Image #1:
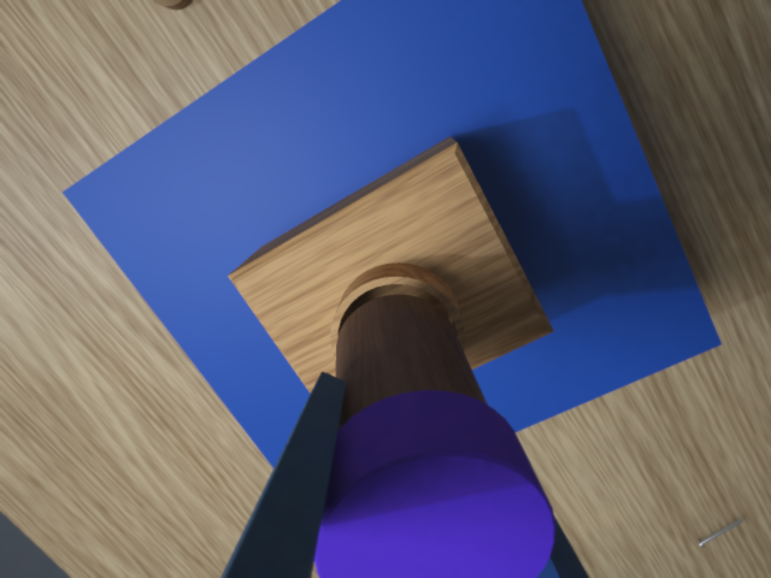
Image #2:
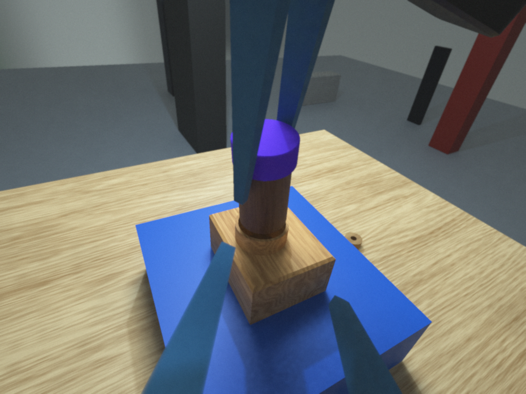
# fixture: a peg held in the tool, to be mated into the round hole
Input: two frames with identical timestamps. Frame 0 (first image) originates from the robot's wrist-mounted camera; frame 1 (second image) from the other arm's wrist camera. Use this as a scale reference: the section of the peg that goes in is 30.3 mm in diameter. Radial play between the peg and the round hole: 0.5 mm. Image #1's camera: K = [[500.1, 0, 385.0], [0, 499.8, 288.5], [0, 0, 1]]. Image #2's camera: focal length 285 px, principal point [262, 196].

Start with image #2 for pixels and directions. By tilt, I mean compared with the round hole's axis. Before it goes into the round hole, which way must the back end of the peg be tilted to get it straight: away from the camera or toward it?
The back end must be tilted 8° away from the camera.
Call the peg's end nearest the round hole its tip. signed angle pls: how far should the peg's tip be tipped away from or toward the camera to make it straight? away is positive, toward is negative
-8°
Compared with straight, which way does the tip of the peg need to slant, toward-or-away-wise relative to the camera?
Toward the camera
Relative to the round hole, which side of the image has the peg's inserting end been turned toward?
Right
